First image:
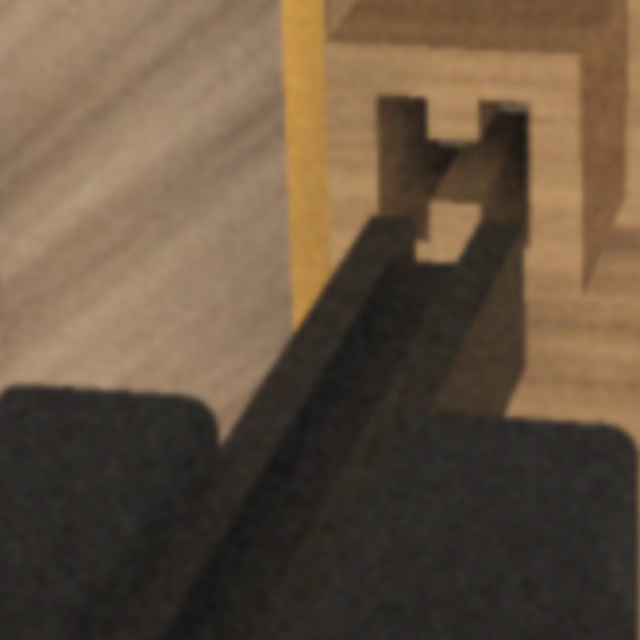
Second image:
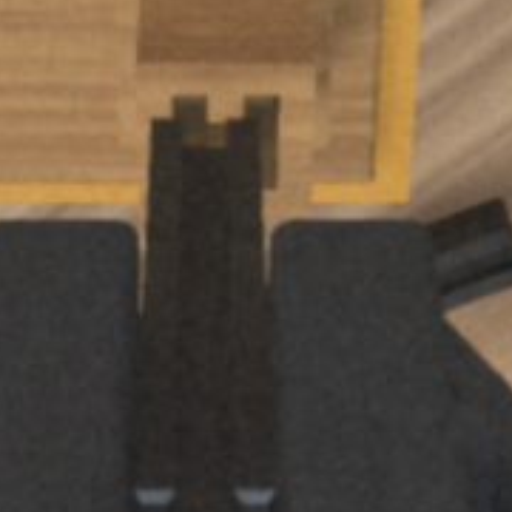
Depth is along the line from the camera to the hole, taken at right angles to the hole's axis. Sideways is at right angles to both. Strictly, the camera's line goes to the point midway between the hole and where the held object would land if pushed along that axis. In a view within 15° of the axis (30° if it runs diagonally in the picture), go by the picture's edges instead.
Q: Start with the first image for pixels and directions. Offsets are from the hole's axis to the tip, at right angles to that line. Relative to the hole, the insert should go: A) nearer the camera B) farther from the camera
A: A
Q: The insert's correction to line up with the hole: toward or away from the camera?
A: Toward
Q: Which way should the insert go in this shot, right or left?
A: It should go left.
